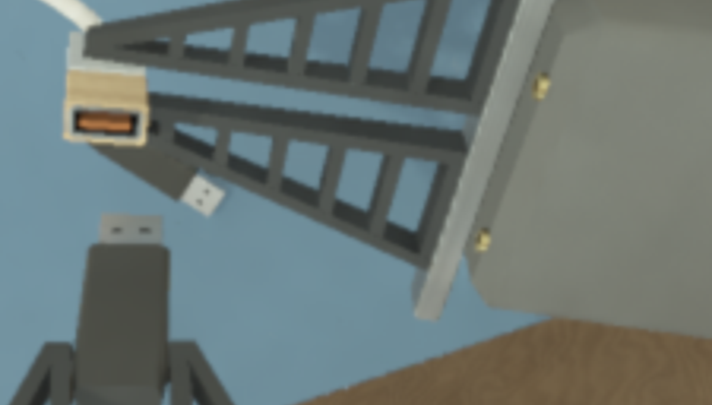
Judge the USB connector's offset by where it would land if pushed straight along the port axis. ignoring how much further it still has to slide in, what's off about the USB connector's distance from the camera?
it's too far
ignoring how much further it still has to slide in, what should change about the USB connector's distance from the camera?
make it closer
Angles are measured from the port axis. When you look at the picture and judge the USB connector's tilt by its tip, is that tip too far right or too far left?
The tip is too far right.
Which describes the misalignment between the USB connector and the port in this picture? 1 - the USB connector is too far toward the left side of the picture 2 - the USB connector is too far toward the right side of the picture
2
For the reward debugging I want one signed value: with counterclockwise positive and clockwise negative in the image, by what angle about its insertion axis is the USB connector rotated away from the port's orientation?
5°
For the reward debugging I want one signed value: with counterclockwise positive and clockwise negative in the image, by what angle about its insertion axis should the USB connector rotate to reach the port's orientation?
-5°
